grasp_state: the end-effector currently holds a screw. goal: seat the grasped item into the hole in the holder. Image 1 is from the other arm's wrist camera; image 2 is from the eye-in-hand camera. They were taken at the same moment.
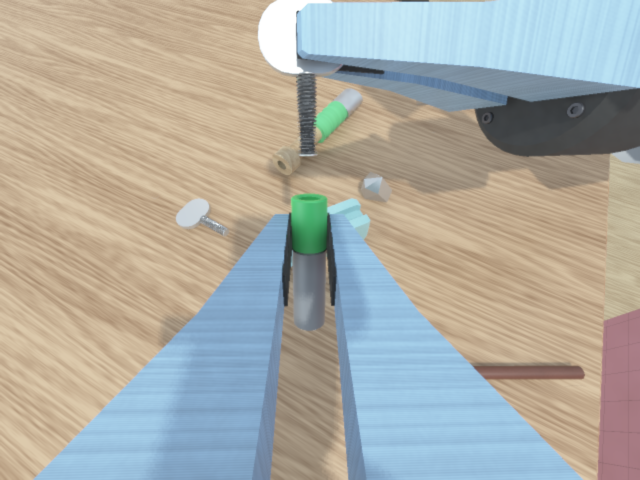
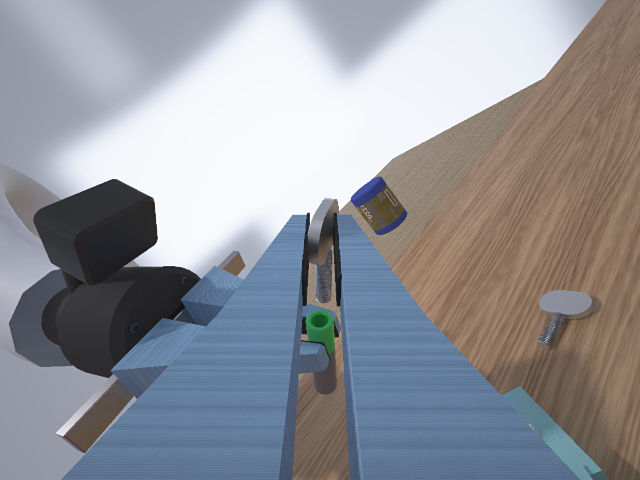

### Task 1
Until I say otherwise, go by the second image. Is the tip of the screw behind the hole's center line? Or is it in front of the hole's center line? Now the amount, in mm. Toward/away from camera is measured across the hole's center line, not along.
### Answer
in front, 0.5 mm
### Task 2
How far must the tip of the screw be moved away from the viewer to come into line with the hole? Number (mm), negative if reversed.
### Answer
0.5
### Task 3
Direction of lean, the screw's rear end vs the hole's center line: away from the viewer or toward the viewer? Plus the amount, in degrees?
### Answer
0 degrees
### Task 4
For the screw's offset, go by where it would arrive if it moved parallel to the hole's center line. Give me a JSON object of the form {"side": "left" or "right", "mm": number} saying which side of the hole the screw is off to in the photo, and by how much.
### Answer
{"side": "right", "mm": 2.3}
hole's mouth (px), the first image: [309, 197]
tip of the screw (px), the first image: [307, 155]
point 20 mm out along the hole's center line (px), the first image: [309, 127]
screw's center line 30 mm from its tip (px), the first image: [305, 39]
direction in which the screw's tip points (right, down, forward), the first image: [0.01, 0.95, 0.30]
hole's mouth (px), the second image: [319, 319]
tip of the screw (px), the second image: [323, 298]
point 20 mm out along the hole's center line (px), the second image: [315, 281]
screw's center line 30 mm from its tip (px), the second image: [324, 230]
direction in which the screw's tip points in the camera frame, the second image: [0.00, 0.83, 0.55]
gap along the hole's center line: 12.1 mm
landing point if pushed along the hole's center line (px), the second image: [325, 319]
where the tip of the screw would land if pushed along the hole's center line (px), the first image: [307, 195]
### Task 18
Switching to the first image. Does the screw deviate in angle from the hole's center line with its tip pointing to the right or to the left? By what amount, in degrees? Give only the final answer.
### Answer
right, 1 degree
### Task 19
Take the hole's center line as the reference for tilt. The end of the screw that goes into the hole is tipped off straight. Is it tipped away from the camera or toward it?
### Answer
toward
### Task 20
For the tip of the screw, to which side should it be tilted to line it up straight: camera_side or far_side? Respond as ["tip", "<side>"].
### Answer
["tip", "far_side"]
